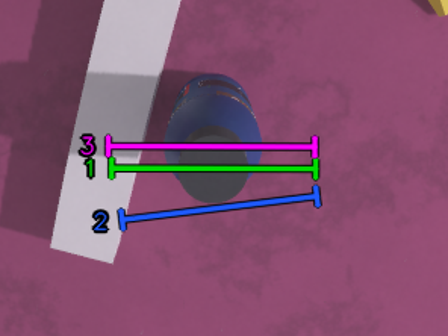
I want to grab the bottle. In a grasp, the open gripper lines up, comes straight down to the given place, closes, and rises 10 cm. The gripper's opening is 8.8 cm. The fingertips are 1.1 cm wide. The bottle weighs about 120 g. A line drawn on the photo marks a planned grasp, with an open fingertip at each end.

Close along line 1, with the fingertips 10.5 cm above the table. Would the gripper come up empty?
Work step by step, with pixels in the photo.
Open fingertips: [111, 168] and [315, 168]
Way in: clear.
The fingers overlap it by 2.1 cm from their tips.
Width at the pads: 2.7 cm
Once gripped, the pads press on it about 5° from head-on.
Weight: about 120 g
Center of mass: [212, 131], 0.5 cm horizontally from the middle of where it's gripped
The pads can hold that.
Answer: No.
